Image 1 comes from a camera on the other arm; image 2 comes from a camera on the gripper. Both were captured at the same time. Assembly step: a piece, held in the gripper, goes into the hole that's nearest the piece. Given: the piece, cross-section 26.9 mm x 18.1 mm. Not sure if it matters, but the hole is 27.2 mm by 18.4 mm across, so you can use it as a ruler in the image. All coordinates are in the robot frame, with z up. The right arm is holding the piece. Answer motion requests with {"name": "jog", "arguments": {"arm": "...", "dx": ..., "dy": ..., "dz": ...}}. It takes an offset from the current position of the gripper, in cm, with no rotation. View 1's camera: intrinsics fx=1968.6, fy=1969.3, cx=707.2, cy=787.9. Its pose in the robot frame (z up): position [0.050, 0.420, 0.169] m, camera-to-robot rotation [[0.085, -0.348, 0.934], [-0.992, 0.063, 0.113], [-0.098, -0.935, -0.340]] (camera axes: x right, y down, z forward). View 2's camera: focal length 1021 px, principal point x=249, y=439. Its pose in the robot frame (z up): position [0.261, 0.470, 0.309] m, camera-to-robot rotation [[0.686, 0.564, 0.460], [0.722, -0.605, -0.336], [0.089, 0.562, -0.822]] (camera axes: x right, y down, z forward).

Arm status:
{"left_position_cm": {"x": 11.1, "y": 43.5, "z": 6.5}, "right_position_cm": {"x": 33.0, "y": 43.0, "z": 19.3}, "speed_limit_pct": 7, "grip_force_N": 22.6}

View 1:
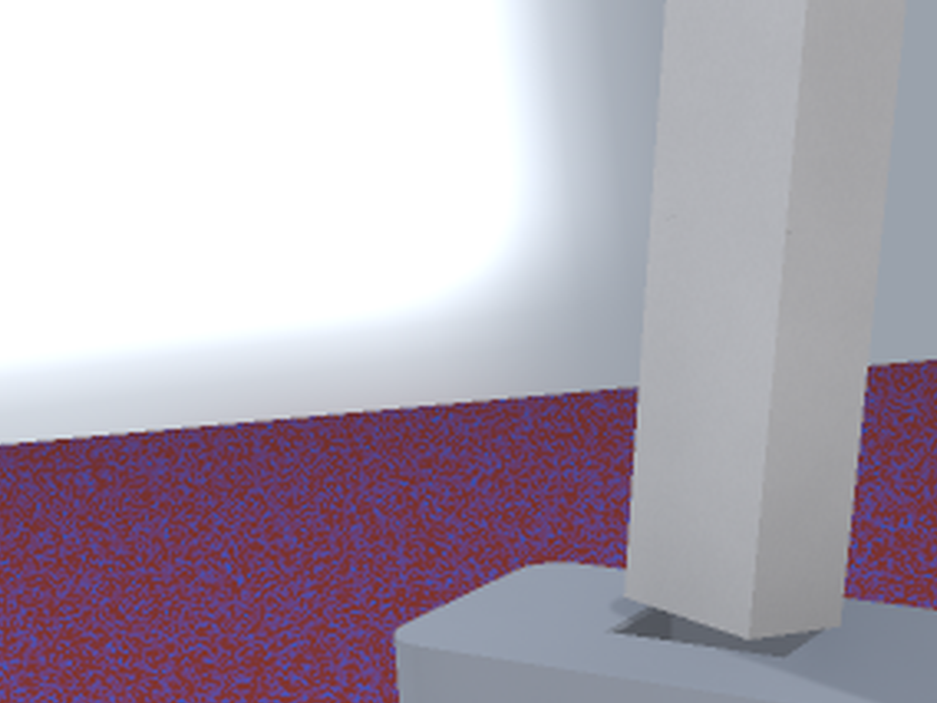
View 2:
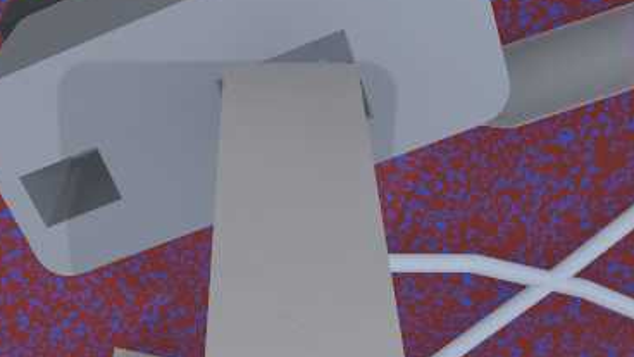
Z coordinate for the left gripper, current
6.5 cm
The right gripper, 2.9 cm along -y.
{"name": "jog", "arguments": {"arm": "right", "dx": 0.0, "dy": -2.9, "dz": 0.0}}
